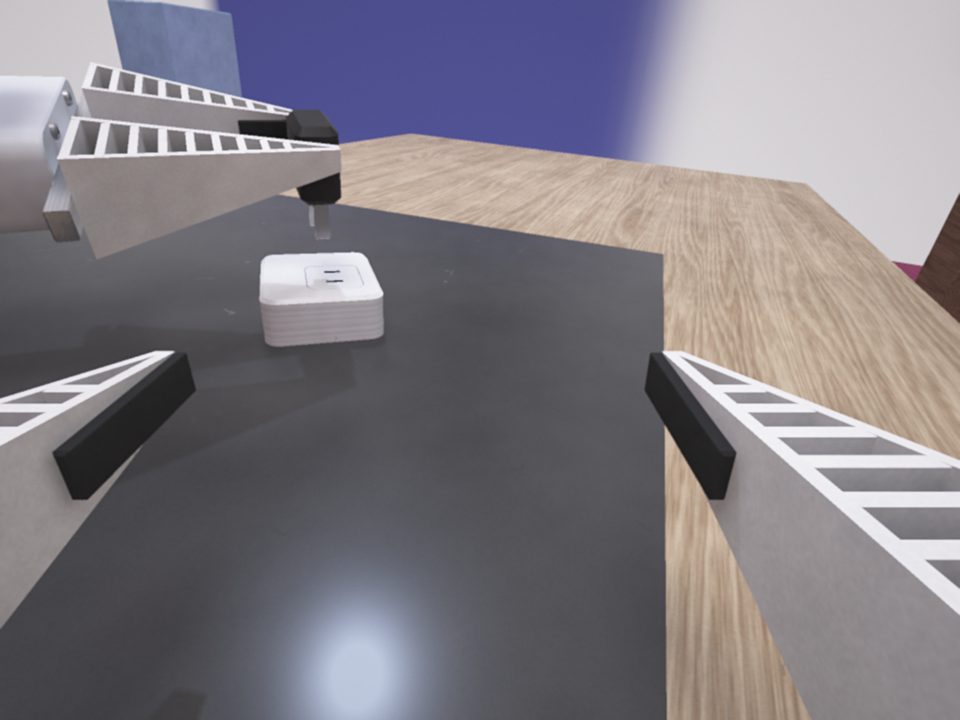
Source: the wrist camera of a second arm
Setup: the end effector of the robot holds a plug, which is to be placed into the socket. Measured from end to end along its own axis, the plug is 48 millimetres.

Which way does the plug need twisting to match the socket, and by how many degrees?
Clockwise, 6°
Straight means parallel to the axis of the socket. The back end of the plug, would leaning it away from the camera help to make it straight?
Yes
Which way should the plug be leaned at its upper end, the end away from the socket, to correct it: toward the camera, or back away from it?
Back away from it
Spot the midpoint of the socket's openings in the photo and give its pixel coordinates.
(333, 276)
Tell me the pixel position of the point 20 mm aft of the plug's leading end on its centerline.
(316, 188)
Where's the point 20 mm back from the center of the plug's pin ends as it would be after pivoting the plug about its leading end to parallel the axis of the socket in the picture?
(316, 185)
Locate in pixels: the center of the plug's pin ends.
(320, 231)
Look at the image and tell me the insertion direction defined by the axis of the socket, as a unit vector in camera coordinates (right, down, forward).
[-0.07, 0.87, 0.48]
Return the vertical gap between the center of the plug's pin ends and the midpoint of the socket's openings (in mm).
21.3 mm
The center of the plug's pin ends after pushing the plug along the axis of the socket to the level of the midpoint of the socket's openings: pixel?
(323, 276)
